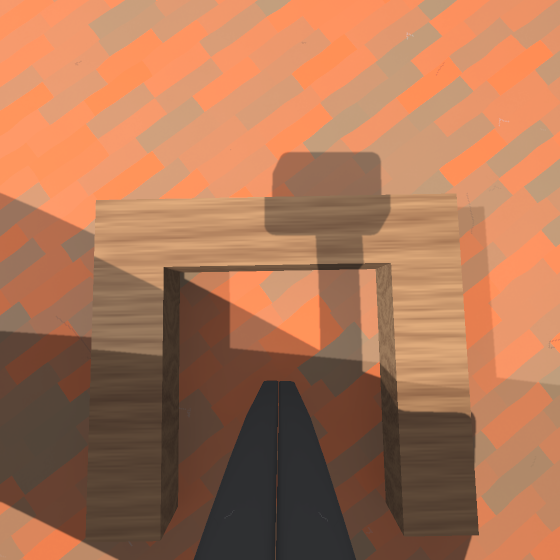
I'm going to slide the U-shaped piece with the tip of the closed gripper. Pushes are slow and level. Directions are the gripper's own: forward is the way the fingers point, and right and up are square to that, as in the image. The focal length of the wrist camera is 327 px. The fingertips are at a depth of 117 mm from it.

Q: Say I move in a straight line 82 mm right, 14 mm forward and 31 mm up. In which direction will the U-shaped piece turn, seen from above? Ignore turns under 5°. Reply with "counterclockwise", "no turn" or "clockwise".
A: counterclockwise

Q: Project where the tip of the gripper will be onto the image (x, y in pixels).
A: [505, 299]

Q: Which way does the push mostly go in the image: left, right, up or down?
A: right

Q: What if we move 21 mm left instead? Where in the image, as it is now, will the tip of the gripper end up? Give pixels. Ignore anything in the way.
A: [220, 390]

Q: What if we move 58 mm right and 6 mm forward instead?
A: [434, 383]
